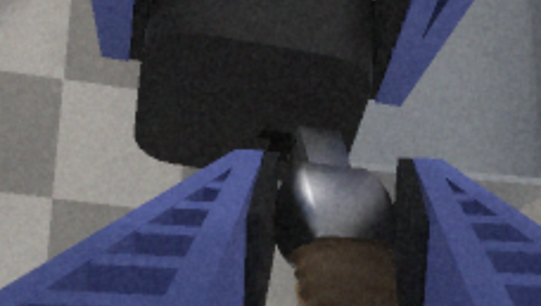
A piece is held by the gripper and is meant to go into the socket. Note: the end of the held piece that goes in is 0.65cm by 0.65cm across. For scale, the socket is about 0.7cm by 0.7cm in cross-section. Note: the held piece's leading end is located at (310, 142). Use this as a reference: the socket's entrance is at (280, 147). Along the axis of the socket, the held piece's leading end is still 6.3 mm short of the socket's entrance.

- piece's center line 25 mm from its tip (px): (352, 286)
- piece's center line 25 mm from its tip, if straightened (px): (300, 292)
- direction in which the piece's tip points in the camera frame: [-0.21, -0.78, 0.59]
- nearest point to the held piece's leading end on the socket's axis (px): (277, 181)
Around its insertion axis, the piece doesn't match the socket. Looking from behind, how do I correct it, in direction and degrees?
Counter-clockwise by 12°
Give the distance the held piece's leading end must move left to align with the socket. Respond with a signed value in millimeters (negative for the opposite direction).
4.4
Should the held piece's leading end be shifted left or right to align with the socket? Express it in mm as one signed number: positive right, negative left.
-4.4
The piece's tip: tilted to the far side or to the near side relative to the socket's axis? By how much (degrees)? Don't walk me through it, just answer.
far side, 2 degrees
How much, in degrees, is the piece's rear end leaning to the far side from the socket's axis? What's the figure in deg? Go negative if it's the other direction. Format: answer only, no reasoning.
-2
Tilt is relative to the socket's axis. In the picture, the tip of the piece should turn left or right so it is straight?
right
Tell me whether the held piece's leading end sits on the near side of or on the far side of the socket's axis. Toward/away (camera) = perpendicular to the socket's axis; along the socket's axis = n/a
near side
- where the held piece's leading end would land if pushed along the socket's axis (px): (313, 108)
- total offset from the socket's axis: 10.5 mm
